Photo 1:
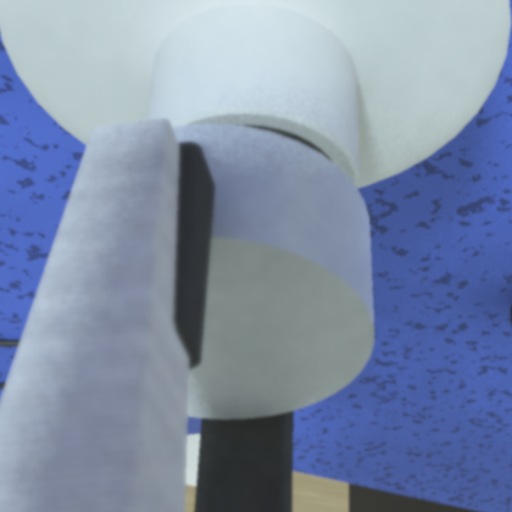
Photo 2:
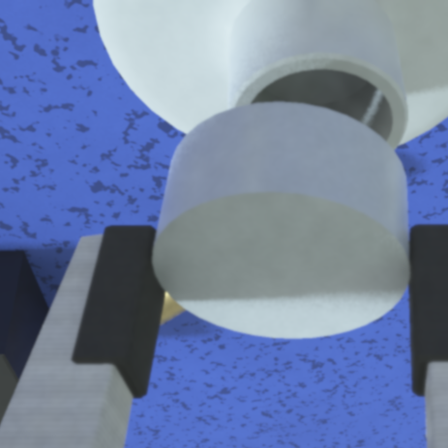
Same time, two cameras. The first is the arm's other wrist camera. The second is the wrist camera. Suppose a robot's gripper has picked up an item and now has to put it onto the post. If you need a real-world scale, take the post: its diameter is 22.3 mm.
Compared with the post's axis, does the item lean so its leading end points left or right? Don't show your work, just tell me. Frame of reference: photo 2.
Right
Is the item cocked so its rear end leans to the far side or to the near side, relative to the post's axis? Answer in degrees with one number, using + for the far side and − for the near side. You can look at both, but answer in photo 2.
-1
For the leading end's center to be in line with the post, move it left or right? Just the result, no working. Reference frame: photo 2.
Right
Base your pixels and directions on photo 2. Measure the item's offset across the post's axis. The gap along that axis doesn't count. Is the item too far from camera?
Yes
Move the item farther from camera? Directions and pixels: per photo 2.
No
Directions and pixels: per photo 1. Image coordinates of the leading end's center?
[224, 230]
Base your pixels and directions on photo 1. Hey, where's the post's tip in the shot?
[251, 184]
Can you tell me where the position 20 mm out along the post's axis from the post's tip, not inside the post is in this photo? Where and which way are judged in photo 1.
[243, 357]
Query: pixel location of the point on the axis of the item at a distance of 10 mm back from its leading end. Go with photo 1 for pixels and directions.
[217, 315]
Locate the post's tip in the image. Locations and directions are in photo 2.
[319, 126]
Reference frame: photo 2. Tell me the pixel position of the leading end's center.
[290, 187]
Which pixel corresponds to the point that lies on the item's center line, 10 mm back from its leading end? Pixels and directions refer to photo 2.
[284, 255]
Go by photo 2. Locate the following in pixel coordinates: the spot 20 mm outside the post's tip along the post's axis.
[330, 257]
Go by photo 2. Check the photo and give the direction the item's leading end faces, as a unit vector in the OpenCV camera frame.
[-0.02, -0.81, 0.58]
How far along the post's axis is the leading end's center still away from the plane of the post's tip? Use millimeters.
8 mm
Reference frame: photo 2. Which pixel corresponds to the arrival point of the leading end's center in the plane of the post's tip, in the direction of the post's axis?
[287, 136]
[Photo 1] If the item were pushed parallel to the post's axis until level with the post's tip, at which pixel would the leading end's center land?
[228, 160]
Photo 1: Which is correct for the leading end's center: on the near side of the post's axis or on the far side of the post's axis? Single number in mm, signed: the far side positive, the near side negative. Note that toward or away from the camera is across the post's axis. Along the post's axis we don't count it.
-4
